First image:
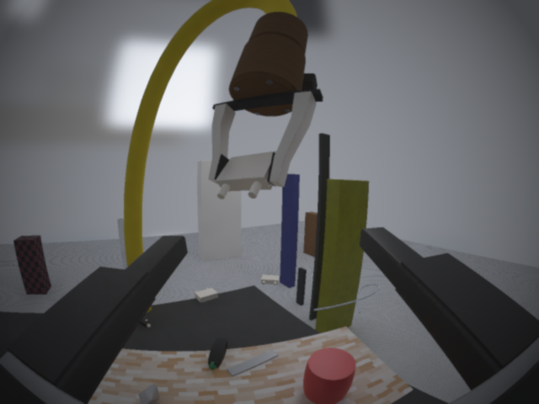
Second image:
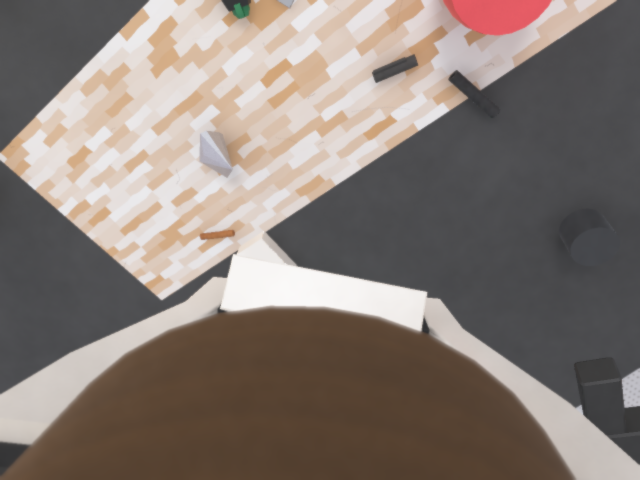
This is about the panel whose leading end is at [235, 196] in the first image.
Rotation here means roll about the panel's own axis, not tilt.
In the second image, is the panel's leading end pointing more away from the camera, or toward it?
Away
